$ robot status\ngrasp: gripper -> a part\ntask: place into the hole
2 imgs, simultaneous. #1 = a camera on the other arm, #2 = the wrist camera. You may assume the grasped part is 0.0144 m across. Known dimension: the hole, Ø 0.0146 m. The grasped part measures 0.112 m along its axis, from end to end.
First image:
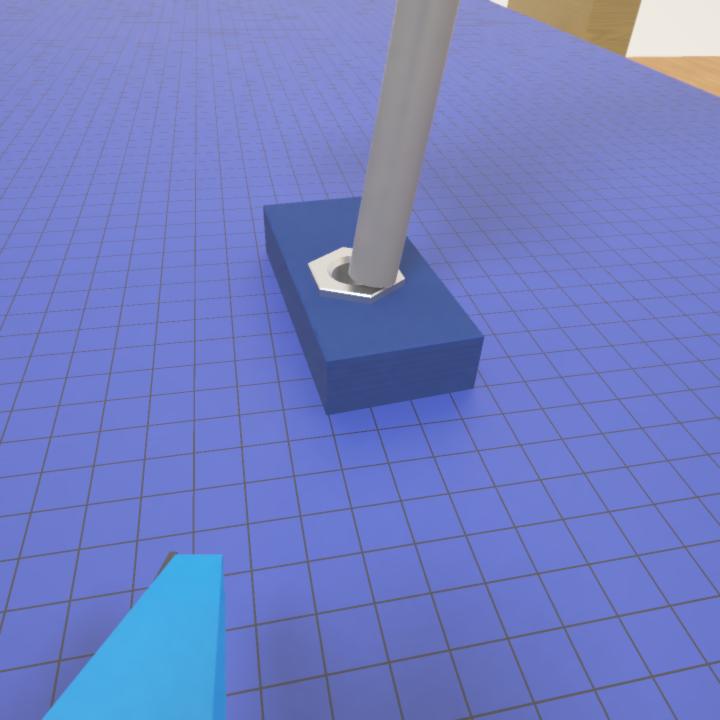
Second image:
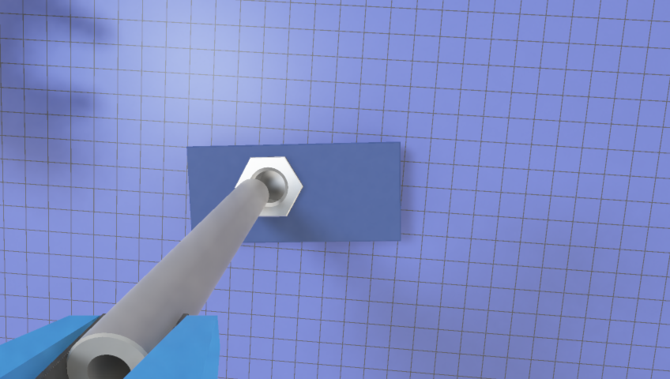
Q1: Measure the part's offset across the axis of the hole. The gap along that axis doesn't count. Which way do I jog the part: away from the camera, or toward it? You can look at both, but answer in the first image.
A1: away
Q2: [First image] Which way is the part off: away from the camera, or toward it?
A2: toward
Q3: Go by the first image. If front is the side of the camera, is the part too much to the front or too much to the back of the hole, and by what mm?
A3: Too much to the front, 5.5 mm.
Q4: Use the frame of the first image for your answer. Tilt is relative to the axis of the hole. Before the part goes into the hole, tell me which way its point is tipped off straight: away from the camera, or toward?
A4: Toward
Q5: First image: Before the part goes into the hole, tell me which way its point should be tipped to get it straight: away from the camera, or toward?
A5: Away
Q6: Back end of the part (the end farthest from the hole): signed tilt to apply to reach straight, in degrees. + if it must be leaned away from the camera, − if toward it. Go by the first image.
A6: -4.9°
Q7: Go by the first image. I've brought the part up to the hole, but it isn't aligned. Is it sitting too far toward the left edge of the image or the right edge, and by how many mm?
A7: The right edge, 5.0 mm
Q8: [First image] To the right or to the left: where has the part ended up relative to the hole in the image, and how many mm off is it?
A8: To the right, 5.0 mm
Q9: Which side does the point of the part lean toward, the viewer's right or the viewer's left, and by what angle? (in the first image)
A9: The viewer's left, 7.6°
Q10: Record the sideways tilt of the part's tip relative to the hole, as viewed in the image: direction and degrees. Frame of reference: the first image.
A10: Left, 7.6°
